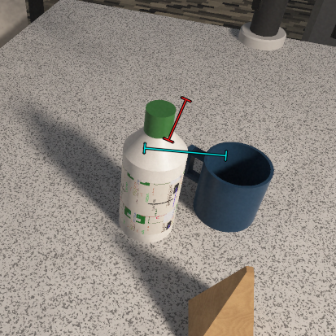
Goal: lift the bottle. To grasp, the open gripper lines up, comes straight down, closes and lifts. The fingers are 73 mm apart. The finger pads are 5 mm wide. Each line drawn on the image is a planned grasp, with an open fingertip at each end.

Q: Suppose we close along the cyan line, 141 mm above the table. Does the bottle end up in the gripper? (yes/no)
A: no
